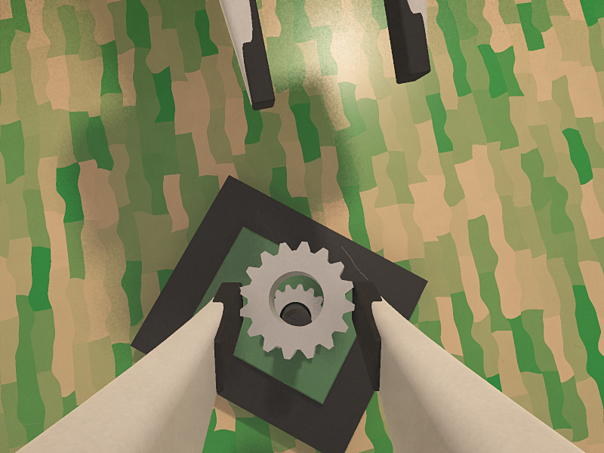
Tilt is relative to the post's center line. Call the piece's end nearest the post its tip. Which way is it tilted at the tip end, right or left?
right

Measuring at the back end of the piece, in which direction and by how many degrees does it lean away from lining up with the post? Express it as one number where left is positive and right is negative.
+6°

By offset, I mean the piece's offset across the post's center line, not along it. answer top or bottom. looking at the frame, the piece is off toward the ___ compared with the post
top

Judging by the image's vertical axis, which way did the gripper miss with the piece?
Up

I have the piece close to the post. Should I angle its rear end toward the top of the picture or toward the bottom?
Bottom

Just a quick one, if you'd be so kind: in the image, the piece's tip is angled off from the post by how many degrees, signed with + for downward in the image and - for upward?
+4°
